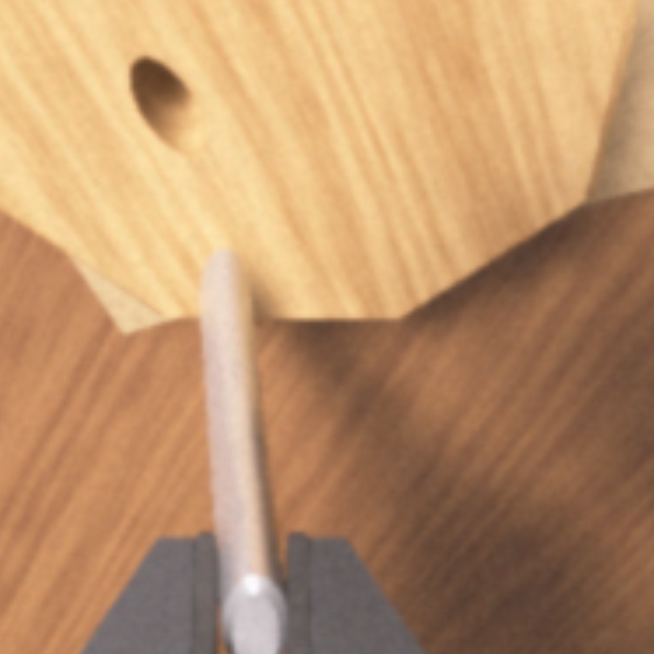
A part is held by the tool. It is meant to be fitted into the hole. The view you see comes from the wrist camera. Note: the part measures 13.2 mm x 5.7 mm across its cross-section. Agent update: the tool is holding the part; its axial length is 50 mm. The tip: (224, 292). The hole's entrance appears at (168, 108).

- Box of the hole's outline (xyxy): [128, 56, 206, 157]
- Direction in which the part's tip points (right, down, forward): [-0.07, -0.73, 0.68]
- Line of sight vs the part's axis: 35°

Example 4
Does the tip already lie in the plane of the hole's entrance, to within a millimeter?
Yes
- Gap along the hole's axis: 1.0 mm
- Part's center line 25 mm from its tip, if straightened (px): (219, 462)
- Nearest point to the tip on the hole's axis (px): (167, 113)
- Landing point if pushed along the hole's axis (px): (225, 286)

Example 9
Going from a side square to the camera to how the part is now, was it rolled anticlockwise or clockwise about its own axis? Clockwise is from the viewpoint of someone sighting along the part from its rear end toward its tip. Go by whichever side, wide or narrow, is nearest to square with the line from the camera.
Clockwise

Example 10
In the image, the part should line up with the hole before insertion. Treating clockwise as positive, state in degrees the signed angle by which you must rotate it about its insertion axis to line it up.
-23°

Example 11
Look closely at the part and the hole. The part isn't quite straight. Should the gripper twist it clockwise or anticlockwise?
anticlockwise

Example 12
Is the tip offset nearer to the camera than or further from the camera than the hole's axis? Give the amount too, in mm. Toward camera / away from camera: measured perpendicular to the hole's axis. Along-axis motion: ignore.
24.4 mm further

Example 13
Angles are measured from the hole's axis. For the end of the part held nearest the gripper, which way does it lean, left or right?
right

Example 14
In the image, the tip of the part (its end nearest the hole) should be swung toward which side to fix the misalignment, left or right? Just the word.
right

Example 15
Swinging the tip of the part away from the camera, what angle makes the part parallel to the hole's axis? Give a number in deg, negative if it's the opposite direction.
-9

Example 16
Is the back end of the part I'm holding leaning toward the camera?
Yes.

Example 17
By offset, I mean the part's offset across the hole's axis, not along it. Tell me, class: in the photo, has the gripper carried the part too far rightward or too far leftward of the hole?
It has carried it too far rightward.

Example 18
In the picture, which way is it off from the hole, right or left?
right
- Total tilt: 9°
